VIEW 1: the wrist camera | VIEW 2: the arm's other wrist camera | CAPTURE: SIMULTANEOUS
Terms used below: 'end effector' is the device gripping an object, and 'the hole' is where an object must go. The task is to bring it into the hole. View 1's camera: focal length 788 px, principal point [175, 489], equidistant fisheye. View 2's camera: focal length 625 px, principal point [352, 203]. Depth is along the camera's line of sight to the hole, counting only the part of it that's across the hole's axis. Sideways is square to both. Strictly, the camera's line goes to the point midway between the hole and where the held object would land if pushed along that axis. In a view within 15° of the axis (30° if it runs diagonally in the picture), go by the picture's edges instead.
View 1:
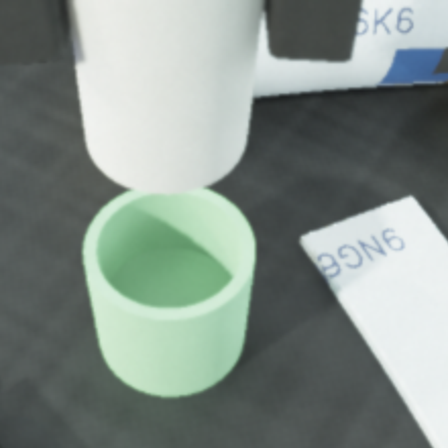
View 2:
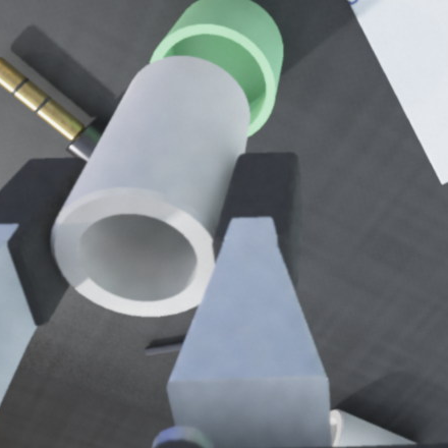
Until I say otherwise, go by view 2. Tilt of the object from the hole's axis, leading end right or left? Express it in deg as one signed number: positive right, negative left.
-3

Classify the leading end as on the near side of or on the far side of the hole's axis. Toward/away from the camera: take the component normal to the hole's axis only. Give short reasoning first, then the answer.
View 2: leading end at [189, 113], hole at [212, 87]
View 1: leading end at [166, 130], hole at [169, 247]
Let g be the gap along the axis, d the offset away from view 2's camera, and s the offset to the right in view 2
s ≈ -2.2 mm
In view 2 it looks 6.9 mm out along the axis: 0.39 g + 0.92 d + 0.02 s = 6.9
In view 1 it looks 19.0 mm out along the axis: 0.59 g - 0.68 d - 0.43 s = 19.0
Solving: g = 26.4 mm, d = -3.6 mm
Answer: Near side

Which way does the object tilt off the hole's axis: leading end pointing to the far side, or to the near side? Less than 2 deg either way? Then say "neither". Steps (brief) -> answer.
If it were straight, the object would be seen about 26° from end-on
It's seen about 30° from end-on
Its tail end leans 30 - 26 = 4° to the far side, so its leading end points to the near side
Answer: Near side

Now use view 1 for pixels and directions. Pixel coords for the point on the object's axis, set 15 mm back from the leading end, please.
[166, 66]

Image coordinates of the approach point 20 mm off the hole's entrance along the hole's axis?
[167, 176]

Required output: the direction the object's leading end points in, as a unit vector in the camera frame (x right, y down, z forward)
[-0.01, 0.24, 0.97]

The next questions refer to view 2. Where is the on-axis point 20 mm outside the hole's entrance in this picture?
[197, 119]

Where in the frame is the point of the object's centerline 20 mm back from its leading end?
[171, 164]

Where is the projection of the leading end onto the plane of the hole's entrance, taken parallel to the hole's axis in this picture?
[209, 70]

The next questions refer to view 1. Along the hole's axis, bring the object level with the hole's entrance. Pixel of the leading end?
[169, 228]

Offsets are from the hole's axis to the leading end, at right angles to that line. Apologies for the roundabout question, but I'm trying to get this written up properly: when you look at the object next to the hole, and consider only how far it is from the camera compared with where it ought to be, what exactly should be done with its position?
Move it closer to the camera

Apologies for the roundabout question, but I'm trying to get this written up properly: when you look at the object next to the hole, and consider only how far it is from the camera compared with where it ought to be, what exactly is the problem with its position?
It's too far from the camera

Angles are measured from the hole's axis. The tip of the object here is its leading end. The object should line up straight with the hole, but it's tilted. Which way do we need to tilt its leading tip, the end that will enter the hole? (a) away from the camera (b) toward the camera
b

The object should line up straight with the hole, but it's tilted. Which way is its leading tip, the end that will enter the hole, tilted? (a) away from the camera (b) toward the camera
a
